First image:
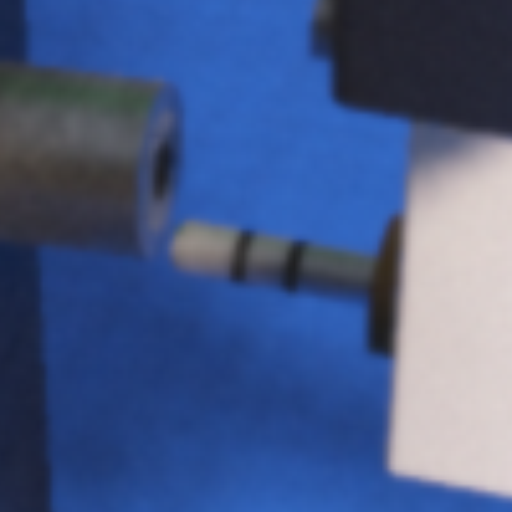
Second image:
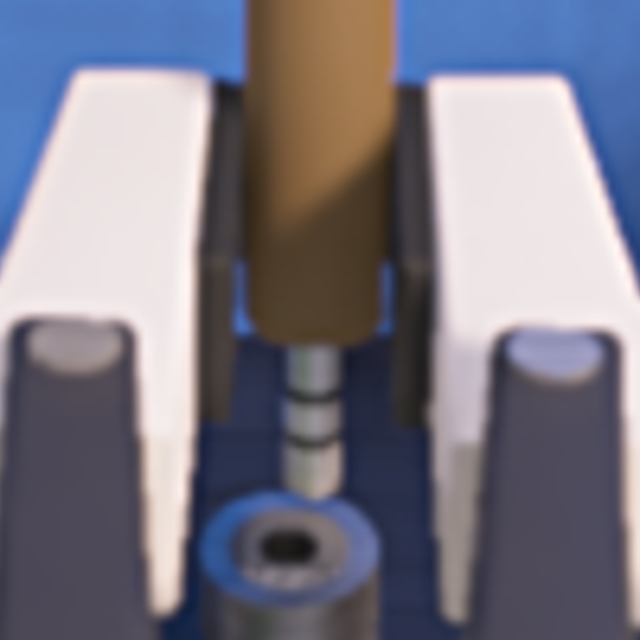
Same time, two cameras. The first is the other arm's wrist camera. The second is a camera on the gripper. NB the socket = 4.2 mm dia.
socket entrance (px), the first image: (161, 170)
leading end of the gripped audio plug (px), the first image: (176, 244)
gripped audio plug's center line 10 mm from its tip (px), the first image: (323, 272)
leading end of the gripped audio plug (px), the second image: (311, 488)
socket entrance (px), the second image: (289, 547)
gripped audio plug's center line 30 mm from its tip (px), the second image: (318, 89)
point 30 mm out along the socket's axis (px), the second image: (288, 161)
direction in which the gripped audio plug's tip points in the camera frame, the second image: [0.00, 0.89, 0.46]
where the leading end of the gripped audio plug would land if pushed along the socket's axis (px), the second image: (311, 502)
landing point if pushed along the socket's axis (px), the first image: (157, 242)

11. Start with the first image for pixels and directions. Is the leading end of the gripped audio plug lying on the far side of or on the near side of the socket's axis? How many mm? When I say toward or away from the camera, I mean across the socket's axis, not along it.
far side, 1.2 mm

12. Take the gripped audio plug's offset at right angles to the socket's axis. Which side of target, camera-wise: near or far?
Far.

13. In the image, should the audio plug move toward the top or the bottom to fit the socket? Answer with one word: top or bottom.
top

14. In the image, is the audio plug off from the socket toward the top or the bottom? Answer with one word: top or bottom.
bottom

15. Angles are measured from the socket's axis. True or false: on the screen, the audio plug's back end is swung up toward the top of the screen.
False

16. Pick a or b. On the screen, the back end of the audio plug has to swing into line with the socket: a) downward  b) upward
b
